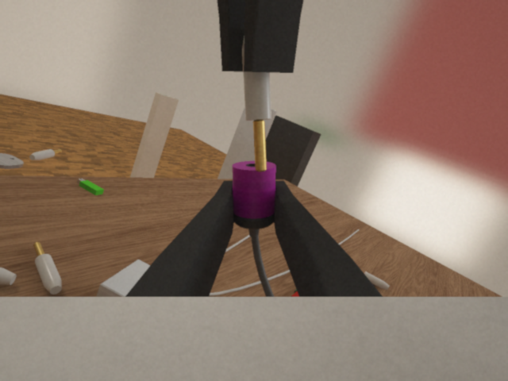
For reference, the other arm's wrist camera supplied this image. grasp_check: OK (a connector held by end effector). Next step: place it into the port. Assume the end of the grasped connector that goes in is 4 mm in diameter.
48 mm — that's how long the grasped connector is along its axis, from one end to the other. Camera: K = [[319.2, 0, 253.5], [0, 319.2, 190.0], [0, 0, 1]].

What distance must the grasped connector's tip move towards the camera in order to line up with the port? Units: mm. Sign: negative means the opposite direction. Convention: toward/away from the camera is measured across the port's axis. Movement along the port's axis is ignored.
-12
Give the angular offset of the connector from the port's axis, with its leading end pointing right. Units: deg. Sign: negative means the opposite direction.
3
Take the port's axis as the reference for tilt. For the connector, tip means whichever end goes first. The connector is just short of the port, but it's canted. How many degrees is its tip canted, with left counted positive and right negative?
-3°
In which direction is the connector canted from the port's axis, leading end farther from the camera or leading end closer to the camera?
Closer
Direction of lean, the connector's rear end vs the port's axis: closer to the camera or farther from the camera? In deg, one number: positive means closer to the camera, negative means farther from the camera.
-7
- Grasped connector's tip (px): (261, 171)
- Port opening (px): (254, 165)
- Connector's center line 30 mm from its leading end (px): (256, 83)
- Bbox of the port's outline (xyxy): [248, 164, 259, 166]
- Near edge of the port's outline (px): (253, 166)
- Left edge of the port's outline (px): (248, 165)
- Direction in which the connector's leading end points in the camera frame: [0.05, 0.98, 0.18]
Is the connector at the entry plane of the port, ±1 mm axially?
Yes
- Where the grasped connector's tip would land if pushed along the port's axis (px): (261, 172)
